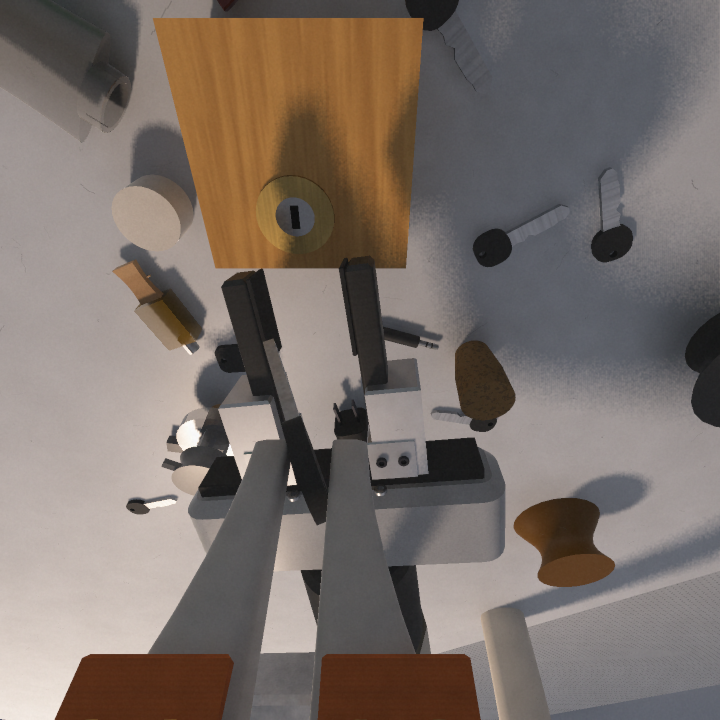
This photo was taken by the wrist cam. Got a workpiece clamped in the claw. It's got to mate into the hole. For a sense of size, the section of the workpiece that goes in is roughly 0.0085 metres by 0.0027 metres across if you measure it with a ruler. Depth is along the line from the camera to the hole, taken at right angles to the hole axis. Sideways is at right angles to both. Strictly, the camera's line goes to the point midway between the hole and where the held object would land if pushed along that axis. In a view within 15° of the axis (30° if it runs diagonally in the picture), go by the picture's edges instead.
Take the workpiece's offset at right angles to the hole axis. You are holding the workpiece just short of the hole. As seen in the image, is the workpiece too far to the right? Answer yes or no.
Yes
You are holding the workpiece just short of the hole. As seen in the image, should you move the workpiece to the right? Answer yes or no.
No
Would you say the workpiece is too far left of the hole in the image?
No
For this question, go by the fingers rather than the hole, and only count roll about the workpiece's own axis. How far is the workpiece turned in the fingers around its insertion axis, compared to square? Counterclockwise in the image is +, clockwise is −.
8°
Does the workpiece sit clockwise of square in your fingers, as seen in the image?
No
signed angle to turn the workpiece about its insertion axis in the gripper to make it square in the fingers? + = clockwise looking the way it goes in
+8°
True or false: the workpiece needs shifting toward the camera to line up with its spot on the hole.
True
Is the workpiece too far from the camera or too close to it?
Too far from the camera, by 7.9 mm.
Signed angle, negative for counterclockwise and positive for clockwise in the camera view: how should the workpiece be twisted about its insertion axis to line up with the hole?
8°
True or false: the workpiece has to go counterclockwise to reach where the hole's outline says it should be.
False.
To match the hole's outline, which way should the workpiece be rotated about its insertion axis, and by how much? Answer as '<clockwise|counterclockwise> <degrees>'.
clockwise 8
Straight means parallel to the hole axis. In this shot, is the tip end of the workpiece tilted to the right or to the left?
It's tilted to the left.
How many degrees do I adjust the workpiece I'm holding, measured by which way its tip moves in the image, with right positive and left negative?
19°
